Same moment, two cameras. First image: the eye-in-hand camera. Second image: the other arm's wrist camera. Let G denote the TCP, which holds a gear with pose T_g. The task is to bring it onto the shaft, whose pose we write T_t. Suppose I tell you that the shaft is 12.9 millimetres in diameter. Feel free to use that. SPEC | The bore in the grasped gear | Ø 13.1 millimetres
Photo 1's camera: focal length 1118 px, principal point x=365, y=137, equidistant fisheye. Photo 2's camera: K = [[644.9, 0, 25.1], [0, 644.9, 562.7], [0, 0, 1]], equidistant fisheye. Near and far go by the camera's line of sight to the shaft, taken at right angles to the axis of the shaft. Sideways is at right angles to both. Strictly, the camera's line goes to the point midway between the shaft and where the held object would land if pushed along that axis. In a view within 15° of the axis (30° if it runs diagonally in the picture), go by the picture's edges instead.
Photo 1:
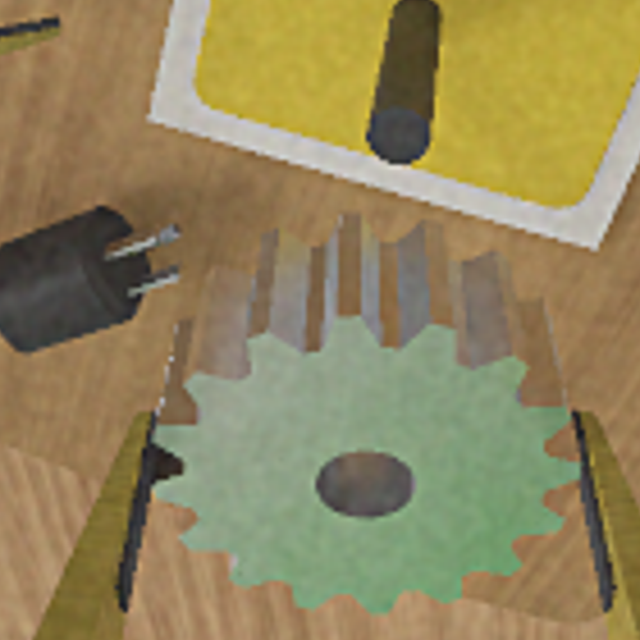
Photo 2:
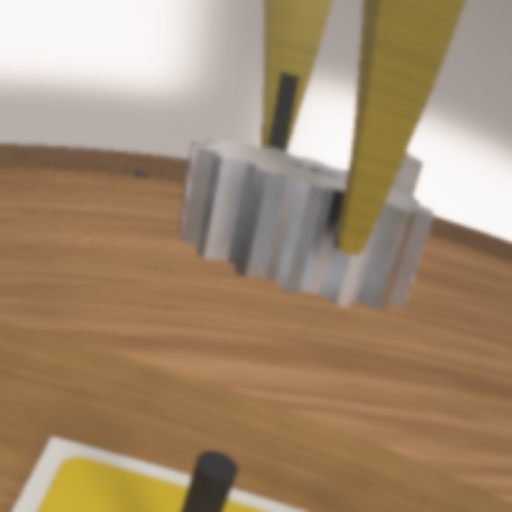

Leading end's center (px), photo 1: x=365, y=374
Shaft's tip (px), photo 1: x=398, y=136
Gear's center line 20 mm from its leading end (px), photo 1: x=365, y=472
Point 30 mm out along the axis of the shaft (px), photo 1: x=386, y=218
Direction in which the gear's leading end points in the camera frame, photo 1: [0.00, -0.48, 0.88]
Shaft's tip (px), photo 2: x=217, y=465
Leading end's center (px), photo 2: x=294, y=258
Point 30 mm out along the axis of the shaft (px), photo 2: x=244, y=382
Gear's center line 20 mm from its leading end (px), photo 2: x=313, y=180
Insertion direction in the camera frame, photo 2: [-0.04, 0.63, 0.78]
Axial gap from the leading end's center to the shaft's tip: 67.7 mm
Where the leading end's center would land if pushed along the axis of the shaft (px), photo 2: x=228, y=466
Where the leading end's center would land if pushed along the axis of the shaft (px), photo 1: x=398, y=152

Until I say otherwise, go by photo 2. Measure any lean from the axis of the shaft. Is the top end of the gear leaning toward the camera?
No

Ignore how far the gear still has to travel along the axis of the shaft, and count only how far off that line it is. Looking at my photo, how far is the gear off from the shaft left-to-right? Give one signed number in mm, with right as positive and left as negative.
+3.2 mm
